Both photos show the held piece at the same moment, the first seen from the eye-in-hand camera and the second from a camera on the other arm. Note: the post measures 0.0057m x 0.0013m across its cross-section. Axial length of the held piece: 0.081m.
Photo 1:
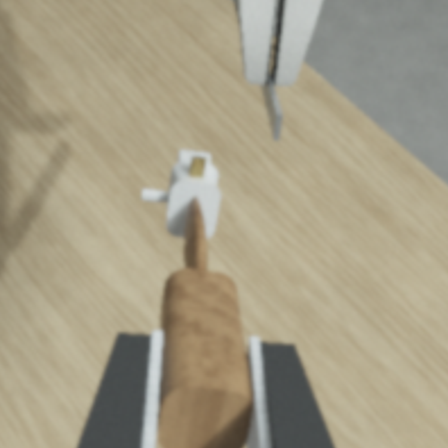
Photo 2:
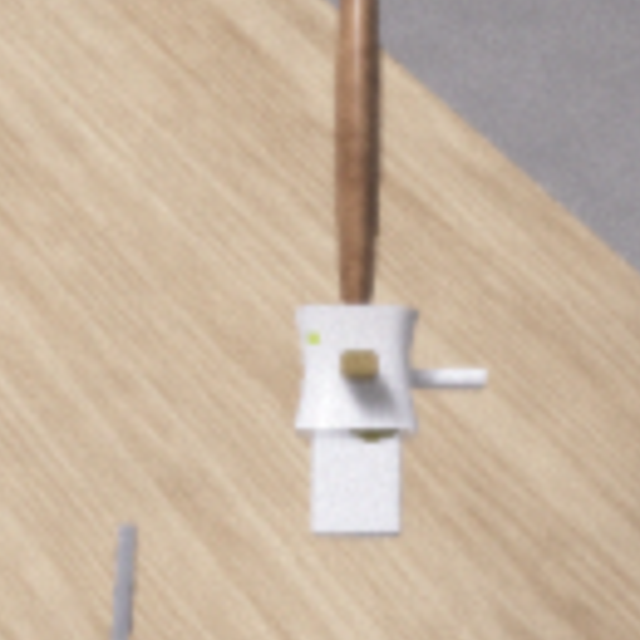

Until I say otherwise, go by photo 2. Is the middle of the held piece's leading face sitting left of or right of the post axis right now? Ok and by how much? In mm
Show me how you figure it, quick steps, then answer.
Leading end at (355, 536), post at (128, 525)
Gap along the axis ≈ 0.3 mm
Pushed straight on, it lands at (355, 540)
Its miss has a component of 226.6 px right
Scale that way ≈ 12.9 px/mm
Offset = 226.6 / 12.9 = 17.6 mm
So: right, 17.6 mm

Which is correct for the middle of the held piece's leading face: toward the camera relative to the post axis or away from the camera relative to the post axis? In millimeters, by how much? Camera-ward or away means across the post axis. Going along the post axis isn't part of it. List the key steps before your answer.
Photo 2: leading end at (355, 536), post at (128, 525)
Photo 1: leading end at (191, 175), post at (278, 128)
Let g be the gap along the axis, d the offset away from photo 2's camera, and s the offset to the right in photo 2
s ≈ 17.6 mm
In photo 2 it looks -0.1 mm out along the axis: 1.0 g - 0.03 d = -0.1
In photo 1 it looks 4.4 mm out along the axis: 0.36 g + 0.86 d - 0.37 s = 4.4
Solving: g = 0.3 mm, d = 12.6 mm
So: away, 12.6 mm

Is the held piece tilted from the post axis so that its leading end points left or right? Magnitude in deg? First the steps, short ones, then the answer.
Leading end at (355, 536)
30 mm back along its center line: (357, 177)
If it were straight, that would be at (368, 178)
The difference has a component of 10.8 px left
At about 11.79 px/mm, that's 10.8 / 11.79 = 0.9 mm
Its back end leans asin(0.9 / 30) = 2° that way, so its leading end points right
So: right, 2°
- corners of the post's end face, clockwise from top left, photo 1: (277, 114), (282, 115), (279, 141), (273, 140)
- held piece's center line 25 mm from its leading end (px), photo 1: (193, 227)
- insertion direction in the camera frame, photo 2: [-0.04, 0.98, -0.20]
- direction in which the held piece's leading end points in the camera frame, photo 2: [-0.01, 0.98, -0.19]
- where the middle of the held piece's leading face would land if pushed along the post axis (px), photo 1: (191, 174)

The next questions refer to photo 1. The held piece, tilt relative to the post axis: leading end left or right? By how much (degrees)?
left, 2°

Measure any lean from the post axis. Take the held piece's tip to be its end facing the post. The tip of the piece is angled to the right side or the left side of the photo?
It is angled to the left side.
